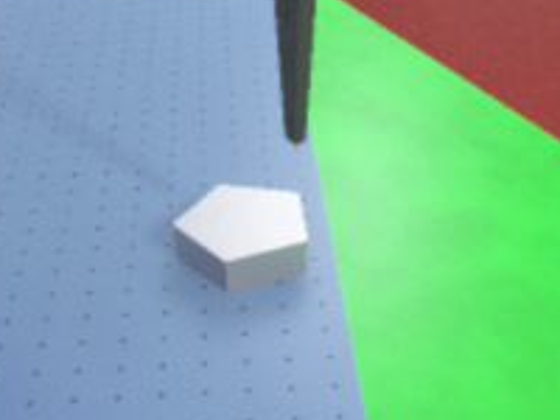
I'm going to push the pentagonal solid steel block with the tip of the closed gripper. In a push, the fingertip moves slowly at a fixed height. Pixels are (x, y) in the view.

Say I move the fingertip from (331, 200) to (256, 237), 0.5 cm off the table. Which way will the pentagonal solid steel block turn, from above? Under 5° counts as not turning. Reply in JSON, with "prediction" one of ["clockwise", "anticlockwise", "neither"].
{"prediction": "neither"}
